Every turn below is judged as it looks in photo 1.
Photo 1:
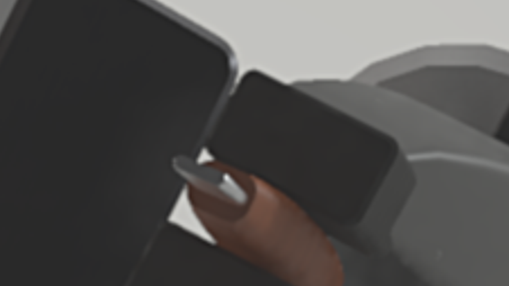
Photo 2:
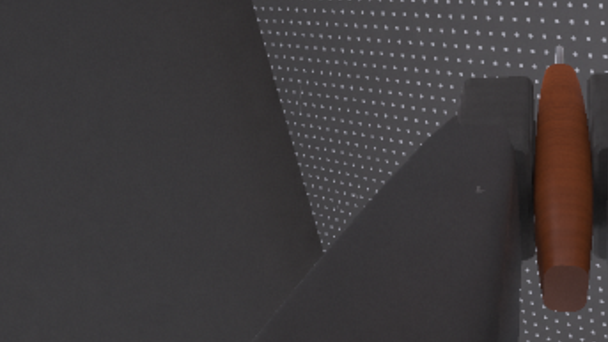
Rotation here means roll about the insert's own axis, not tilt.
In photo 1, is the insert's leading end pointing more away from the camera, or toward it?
toward
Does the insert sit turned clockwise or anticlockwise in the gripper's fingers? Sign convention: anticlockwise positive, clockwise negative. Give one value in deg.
4
